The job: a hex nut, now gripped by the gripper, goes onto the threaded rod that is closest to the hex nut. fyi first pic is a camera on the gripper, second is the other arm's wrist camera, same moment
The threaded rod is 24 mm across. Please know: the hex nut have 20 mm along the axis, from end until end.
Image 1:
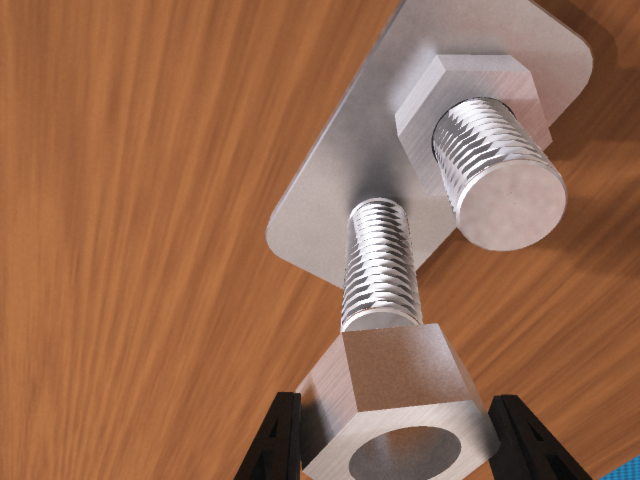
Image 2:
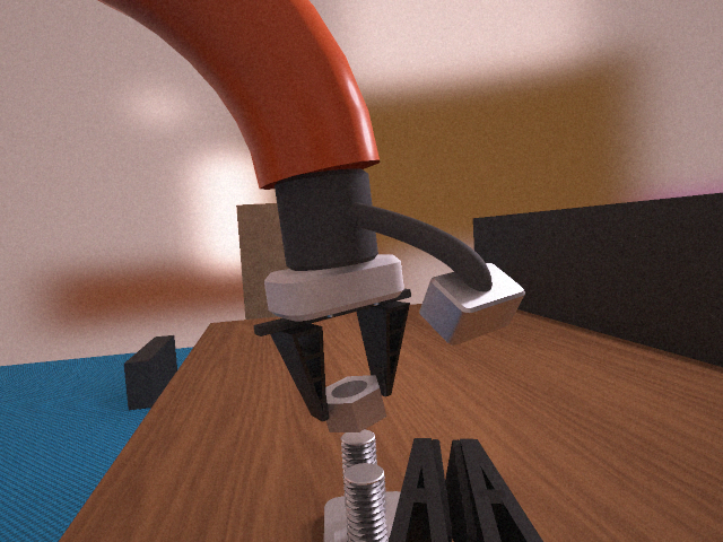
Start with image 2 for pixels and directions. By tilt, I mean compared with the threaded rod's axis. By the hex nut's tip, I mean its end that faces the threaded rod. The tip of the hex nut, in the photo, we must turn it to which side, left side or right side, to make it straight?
left
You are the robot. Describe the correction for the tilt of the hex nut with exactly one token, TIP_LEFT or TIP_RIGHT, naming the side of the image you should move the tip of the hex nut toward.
TIP_LEFT
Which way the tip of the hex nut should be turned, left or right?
It should be turned to the left.
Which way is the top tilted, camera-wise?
Toward the camera.
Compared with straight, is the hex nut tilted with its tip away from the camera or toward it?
It's tilted with its tip away from the camera.
